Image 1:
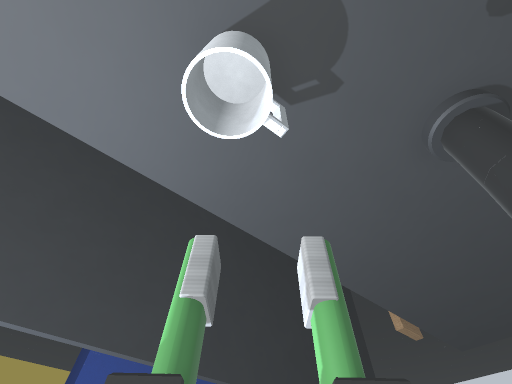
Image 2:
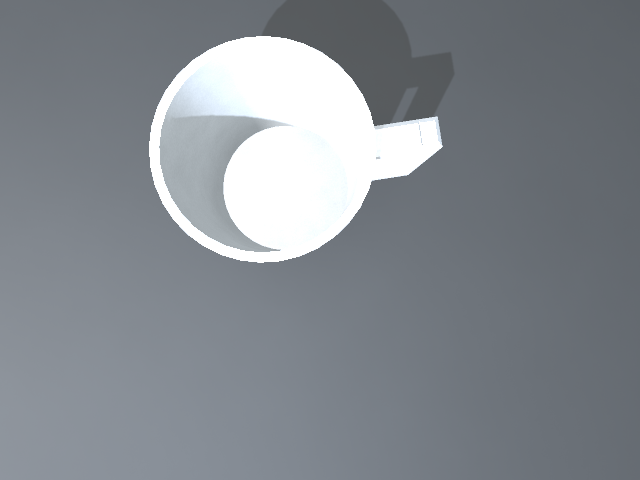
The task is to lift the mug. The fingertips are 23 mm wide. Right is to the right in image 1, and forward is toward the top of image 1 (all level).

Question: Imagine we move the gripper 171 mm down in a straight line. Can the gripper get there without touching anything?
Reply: No.
